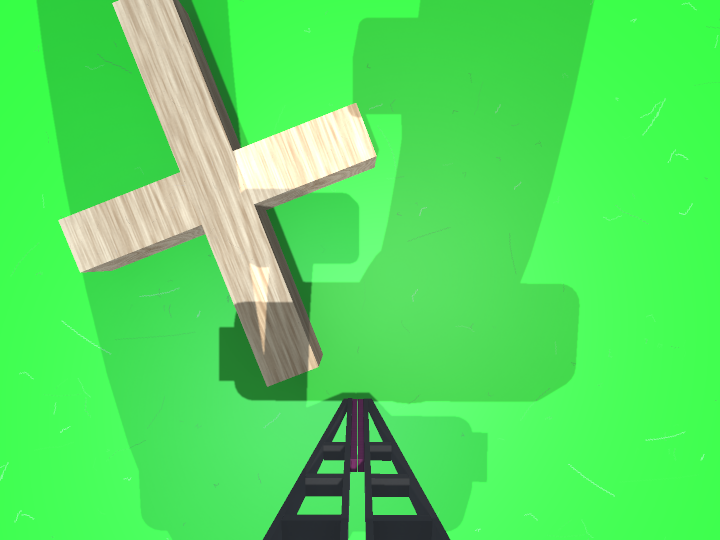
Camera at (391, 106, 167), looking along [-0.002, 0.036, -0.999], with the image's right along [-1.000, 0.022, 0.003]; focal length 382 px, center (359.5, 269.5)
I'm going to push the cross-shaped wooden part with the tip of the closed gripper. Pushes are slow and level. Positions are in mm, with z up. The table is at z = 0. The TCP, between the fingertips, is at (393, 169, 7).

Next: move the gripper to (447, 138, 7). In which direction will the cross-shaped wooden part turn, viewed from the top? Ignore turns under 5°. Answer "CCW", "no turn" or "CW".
CW

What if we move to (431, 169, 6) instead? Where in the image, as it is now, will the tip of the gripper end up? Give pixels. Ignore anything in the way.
(267, 404)

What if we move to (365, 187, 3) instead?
(422, 439)
